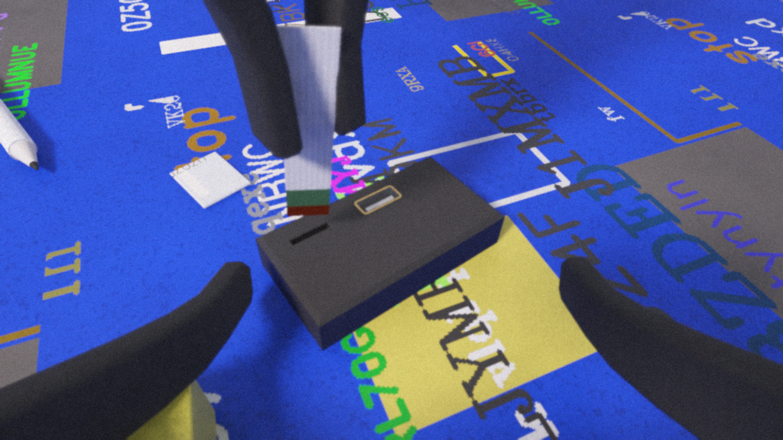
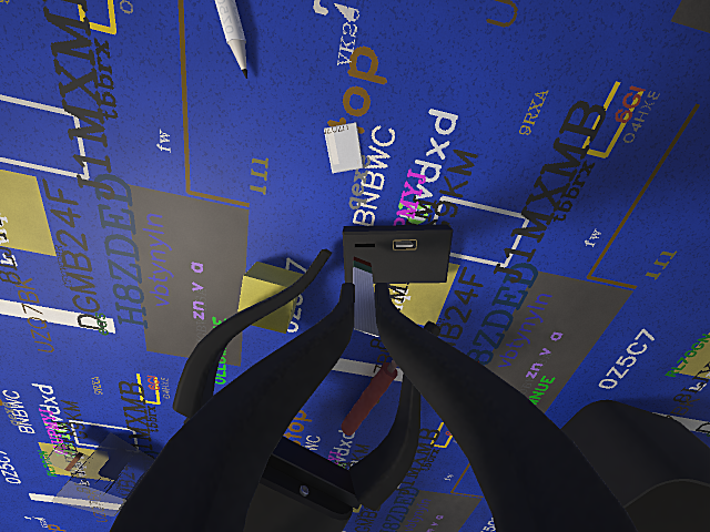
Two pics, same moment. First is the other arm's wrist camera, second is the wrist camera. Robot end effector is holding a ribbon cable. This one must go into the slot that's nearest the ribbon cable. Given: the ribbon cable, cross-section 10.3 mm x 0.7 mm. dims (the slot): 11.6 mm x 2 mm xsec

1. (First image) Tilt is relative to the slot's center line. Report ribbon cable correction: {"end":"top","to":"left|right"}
{"end":"top","to":"left"}

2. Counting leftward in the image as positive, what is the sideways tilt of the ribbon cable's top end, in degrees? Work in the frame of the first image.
-5°

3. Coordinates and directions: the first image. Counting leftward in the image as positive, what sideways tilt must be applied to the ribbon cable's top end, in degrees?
5°

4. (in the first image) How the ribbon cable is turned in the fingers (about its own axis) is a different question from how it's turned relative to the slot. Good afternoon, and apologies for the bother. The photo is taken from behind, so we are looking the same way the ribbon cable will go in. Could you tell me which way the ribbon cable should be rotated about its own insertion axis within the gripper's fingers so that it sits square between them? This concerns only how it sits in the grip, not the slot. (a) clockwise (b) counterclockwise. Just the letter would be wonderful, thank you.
b

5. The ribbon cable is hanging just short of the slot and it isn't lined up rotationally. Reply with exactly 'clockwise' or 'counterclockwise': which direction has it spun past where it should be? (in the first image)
clockwise

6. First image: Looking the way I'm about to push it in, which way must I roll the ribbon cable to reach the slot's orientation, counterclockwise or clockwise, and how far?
Counterclockwise, 27°.

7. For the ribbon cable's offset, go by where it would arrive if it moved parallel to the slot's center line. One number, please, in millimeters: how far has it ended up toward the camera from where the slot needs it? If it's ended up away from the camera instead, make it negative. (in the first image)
+4 mm

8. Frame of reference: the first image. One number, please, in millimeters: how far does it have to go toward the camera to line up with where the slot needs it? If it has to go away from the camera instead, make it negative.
-4 mm

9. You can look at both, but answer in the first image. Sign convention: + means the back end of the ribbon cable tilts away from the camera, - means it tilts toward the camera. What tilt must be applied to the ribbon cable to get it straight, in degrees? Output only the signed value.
+8
